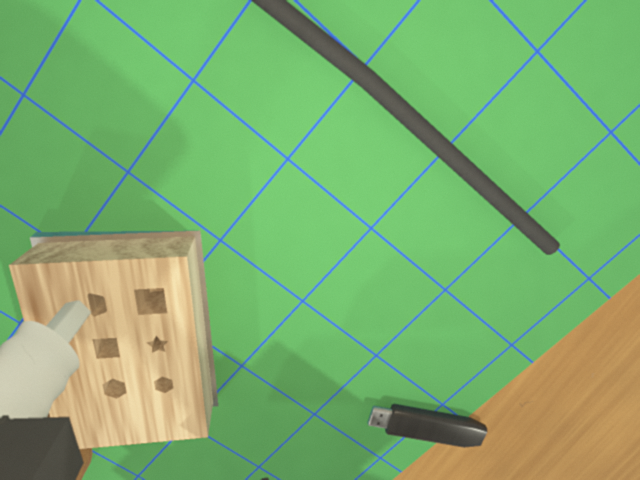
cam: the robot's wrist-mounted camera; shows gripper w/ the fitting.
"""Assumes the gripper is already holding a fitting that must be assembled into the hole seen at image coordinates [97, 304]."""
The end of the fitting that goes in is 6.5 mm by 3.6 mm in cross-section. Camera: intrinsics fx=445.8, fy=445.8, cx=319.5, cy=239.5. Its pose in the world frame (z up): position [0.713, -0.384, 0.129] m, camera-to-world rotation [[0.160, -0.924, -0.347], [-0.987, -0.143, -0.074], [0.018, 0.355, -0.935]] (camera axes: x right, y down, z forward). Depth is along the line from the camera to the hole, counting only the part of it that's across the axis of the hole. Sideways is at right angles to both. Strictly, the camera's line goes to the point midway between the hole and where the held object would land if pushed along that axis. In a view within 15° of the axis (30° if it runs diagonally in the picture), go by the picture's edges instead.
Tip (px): (80, 309)
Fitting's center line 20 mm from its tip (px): (37, 363)
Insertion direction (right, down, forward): [-0.12, -0.35, 0.93]
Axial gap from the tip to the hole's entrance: 12.1 mm
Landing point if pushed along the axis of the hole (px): (96, 287)
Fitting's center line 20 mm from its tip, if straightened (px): (43, 357)

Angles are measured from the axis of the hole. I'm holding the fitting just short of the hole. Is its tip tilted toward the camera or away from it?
Toward the camera.

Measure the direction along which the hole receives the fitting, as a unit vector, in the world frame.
[-0.02, 0.10, -0.99]

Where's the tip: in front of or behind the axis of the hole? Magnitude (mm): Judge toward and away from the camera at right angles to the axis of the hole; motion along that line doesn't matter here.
4.6 mm in front

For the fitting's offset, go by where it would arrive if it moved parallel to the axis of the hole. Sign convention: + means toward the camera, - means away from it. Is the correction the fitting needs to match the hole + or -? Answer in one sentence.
The correction is -.

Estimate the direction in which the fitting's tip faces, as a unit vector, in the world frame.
[0.07, 0.04, -1.00]

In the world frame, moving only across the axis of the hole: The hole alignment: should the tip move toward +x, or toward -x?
-x

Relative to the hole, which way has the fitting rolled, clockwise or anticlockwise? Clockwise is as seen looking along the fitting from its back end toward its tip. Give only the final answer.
Anticlockwise

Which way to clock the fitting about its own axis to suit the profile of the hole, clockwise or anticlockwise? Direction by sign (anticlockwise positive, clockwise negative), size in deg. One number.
-32

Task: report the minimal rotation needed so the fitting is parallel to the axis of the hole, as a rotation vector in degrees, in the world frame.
[3, 5, 0]
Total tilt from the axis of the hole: 6°
